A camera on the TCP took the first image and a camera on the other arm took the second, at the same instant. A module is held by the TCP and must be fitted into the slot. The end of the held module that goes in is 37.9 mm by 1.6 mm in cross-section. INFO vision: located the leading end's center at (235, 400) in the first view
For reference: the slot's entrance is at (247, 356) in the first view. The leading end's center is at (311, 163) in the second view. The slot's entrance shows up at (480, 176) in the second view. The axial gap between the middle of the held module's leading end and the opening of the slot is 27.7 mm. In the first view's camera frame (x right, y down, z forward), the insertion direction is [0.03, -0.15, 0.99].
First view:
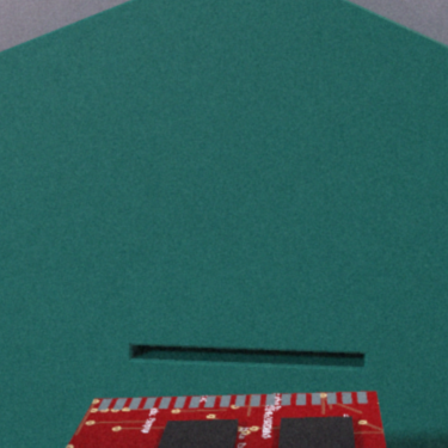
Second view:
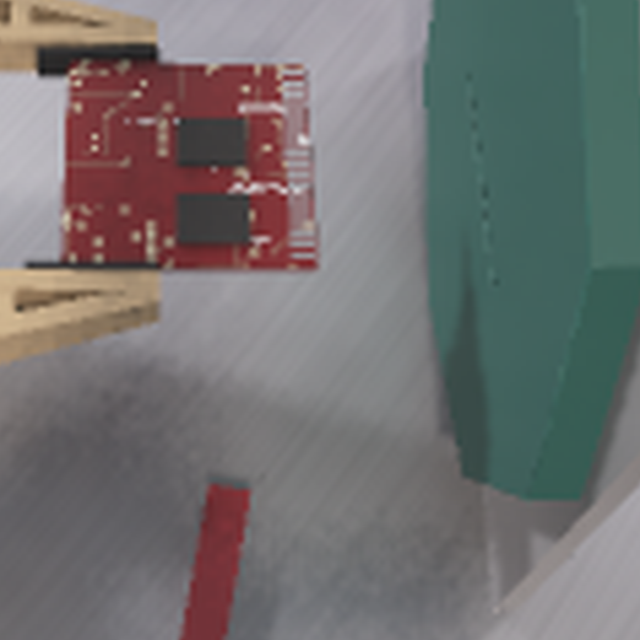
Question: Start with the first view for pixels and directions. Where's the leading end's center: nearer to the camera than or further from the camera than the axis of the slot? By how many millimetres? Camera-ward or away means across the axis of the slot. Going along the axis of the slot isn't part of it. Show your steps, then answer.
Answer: The first view: leading end at (235, 400), slot at (247, 356)
The second view: leading end at (311, 163), slot at (480, 176)
Let g be the gap along the axis, d the offset away from the first view's camera, and s the offset to the right in the first view
s ≈ -0.6 mm
In the first view it looks 5.9 mm out along the axis: 0.36 g + 0.93 d + 0.01 s = 5.9
In the second view it looks 26.2 mm out along the axis: 0.98 g + 0.21 d - 0.07 s = 26.2
Solving: g = 27.6 mm, d = -4.3 mm
So: 4.3 mm nearer
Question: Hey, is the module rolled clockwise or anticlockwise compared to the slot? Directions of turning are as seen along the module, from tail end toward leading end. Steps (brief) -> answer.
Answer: Across its leading end, its midline runs from (95, 403) to (376, 396)
Matched to the slot, that would run from (95, 394) to (376, 405)
So it's rolled about 4° anticlockwise
So: Anticlockwise
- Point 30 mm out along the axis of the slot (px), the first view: (232, 438)
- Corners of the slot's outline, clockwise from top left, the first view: (131, 345), (365, 354), (364, 368), (131, 359)
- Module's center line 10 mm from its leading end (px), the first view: (228, 433)
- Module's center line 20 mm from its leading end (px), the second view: (182, 163)
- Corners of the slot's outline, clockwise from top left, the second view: (469, 71), (494, 282), (491, 288), (466, 79)
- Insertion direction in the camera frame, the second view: [1.00, 0.00, 0.00]
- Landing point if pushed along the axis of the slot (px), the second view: (485, 163)
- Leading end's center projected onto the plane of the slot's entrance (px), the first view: (249, 331)
